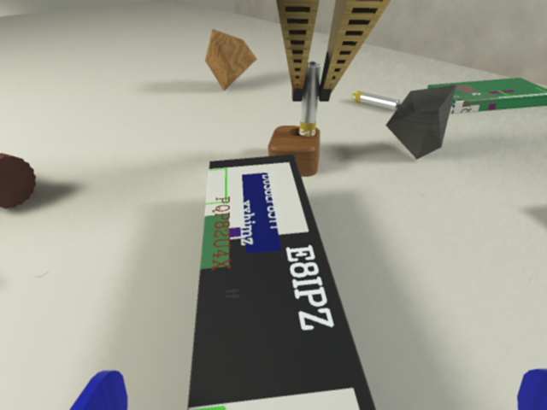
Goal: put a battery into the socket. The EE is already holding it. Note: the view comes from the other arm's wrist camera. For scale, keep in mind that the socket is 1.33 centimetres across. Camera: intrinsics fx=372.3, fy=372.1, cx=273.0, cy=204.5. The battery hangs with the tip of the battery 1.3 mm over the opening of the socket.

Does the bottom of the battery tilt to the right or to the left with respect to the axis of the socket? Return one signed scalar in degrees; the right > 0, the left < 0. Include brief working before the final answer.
Bottom at (307, 133)
30 mm back along its center line: (310, 87)
If it were straight, that would be at (307, 88)
The difference has a component of 3.1 px to the right
At about 1.63 px/mm, that's 3.1 / 1.63 = 1.9 mm
Its tail end leans asin(1.9 / 30) = 4° that way, so its bottom points to the left
Final answer: -4

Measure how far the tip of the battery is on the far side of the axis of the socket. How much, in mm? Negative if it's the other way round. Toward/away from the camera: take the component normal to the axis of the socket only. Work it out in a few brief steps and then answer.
Bottom at (307, 133), socket at (298, 131)
Gap along the axis ≈ 1.3 mm
Pushed straight in, it lands at (307, 135)
Its miss has a component of 3.4 px nearer to the camera
Scale that way ≈ 0.62 px/mm
Offset = 3.4 / 0.62 = 5.5 mm
Final answer: -5.5

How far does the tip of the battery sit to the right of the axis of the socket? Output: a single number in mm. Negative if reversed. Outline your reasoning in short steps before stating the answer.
Bottom at (307, 133), socket at (298, 131)
Gap along the axis ≈ 1.3 mm
Pushed straight in, it lands at (307, 135)
Its miss has a component of 8.4 px to the right
Scale that way ≈ 1.5 px/mm
Offset = 8.4 / 1.5 = 5.6 mm
Final answer: 5.6

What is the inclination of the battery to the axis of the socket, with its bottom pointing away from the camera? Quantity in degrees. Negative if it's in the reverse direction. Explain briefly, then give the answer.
Bottom at (307, 133)
30 mm back along its center line: (310, 87)
If it were straight, that would be at (307, 88)
The difference has a component of 0.2 px further from the camera
At about 0.51 px/mm, that's 0.2 / 0.51 = 0.4 mm
Its tail end leans asin(0.4 / 30) = 1° that way, so its bottom points nearer to the camera
Final answer: -1
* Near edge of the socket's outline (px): (298, 136)
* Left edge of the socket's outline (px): (289, 132)
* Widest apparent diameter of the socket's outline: 20 px
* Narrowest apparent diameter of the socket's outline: 8 px
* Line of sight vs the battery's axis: 67 deg
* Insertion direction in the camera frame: [0.04, 0.82, 0.57]
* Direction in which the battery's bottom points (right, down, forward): [-0.02, 0.83, 0.56]
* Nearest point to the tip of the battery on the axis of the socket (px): (298, 130)
